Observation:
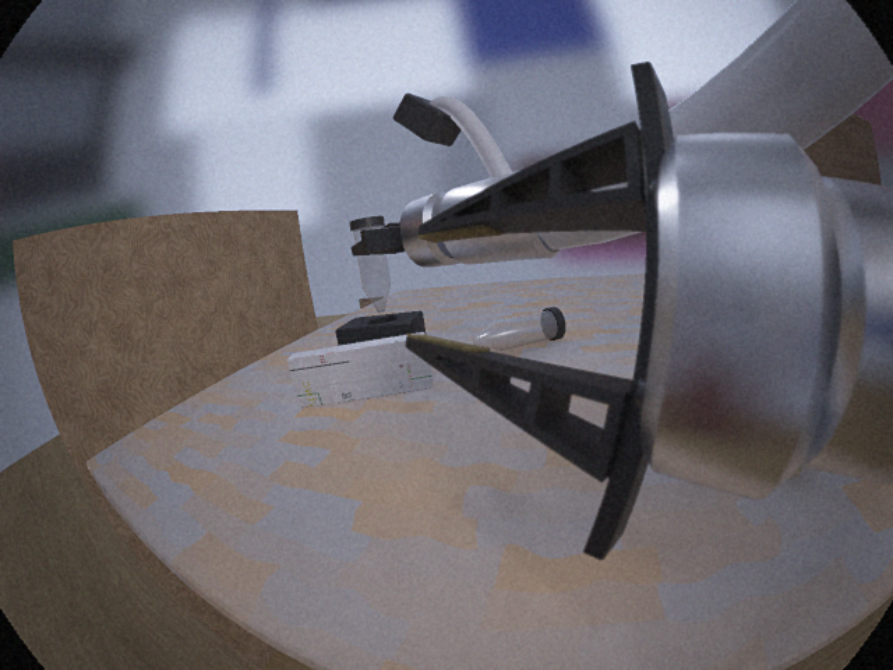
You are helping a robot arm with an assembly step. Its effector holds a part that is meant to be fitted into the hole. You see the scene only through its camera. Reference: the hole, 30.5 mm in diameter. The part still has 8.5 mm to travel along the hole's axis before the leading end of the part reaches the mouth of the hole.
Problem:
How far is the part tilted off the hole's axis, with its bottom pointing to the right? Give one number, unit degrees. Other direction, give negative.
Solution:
0
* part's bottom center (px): x=381, y=311
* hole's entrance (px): x=381, y=319
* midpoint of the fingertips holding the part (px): x=368, y=248
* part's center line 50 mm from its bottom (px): x=372, y=261
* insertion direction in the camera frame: [0.13, 0.95, 0.27]
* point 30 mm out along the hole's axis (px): x=376, y=290
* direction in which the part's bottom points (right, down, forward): [0.13, 0.95, 0.27]
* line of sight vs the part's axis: 80 degrees
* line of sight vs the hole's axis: 78 degrees
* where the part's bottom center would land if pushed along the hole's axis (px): x=382, y=319
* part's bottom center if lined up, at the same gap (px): x=380, y=311
